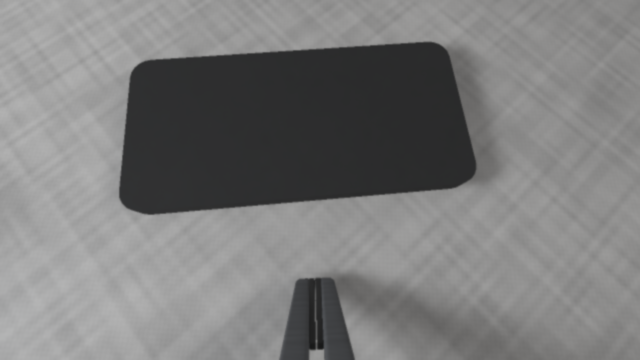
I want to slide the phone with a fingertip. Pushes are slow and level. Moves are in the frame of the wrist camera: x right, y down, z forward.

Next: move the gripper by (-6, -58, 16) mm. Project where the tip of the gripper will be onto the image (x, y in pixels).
(302, 149)

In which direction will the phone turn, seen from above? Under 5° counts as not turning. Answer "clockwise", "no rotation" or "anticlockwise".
no rotation

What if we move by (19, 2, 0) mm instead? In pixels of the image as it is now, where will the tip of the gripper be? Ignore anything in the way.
(360, 287)

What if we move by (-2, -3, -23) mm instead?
(308, 295)

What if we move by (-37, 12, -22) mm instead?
(207, 336)

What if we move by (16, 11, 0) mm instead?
(353, 306)
